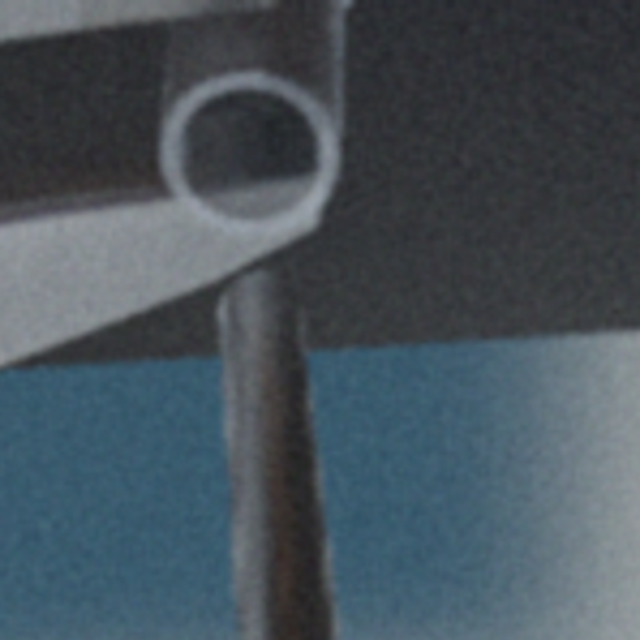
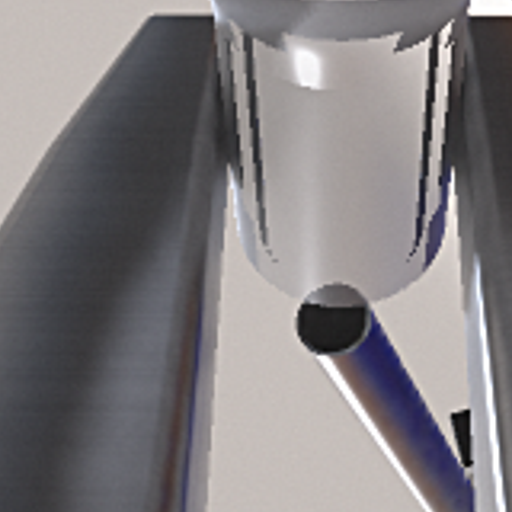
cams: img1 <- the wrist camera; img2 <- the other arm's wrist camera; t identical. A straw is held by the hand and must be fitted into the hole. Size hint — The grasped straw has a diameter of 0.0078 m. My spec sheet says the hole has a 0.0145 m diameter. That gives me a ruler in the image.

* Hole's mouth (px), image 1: (249,156)
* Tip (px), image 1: (260,312)
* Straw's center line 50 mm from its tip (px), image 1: (285,595)
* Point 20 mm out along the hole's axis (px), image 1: (240,288)
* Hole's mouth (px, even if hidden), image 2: (341,216)
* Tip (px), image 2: (333,320)
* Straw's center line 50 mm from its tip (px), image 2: (418,451)
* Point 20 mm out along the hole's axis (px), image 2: (341,323)
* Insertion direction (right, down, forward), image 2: [0.00, -0.56, -0.83]
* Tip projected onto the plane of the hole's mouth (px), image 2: (332,198)
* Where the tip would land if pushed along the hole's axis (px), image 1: (269,159)

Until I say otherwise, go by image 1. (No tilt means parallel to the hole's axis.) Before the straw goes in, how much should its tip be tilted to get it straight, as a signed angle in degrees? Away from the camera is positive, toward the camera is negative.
-14°

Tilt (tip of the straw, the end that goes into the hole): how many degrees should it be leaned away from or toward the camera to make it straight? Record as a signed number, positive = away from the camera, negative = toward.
-14°

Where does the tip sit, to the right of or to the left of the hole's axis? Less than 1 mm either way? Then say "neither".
Right

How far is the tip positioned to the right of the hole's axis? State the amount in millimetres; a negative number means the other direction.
2.0
